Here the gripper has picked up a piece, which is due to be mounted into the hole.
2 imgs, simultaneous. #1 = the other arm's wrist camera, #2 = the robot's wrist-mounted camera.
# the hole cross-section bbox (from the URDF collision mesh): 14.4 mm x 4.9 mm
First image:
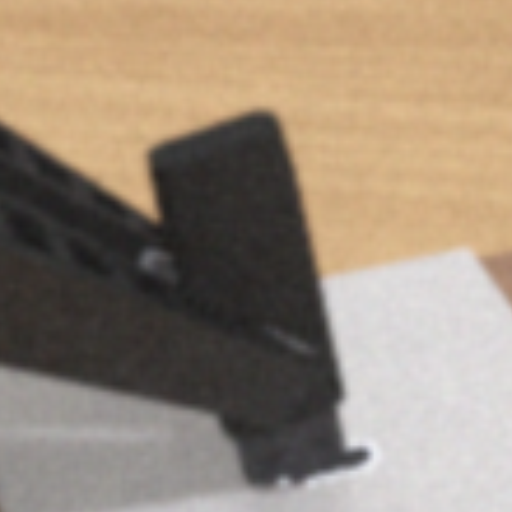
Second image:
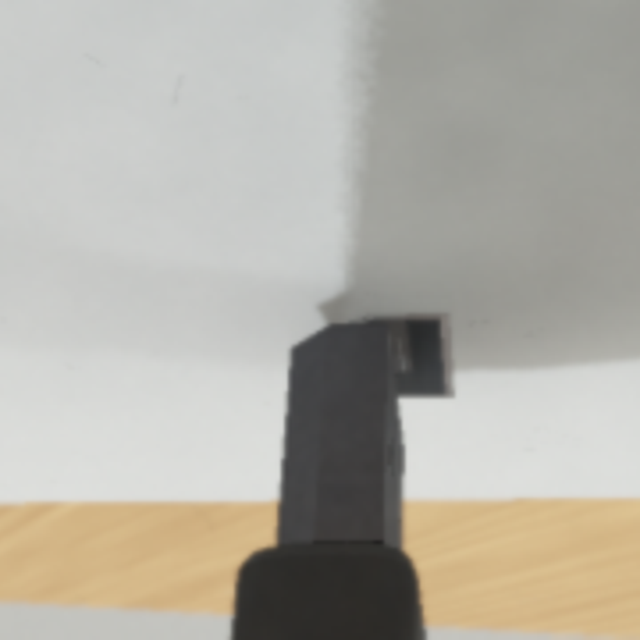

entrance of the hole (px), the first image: (323, 465)
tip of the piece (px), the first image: (297, 466)
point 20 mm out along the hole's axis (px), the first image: (315, 337)
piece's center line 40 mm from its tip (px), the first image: (228, 198)
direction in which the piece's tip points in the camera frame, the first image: [0.21, 0.67, 0.71]
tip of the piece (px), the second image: (349, 386)
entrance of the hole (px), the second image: (395, 359)
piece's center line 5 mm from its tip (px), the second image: (344, 500)
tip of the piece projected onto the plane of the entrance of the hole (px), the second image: (352, 336)
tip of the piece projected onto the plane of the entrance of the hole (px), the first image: (298, 480)
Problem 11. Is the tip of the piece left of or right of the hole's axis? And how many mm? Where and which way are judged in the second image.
left, 2 mm
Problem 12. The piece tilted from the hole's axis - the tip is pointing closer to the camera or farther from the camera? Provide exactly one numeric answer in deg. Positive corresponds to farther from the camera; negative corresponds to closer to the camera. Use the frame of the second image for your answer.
8.3
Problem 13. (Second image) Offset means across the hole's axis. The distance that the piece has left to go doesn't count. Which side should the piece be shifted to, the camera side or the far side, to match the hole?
The far side, 4 mm.
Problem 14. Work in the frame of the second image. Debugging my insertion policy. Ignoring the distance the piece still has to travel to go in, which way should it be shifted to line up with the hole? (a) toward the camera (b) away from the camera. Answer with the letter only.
b
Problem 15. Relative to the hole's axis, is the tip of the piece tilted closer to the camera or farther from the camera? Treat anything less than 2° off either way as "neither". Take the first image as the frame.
neither
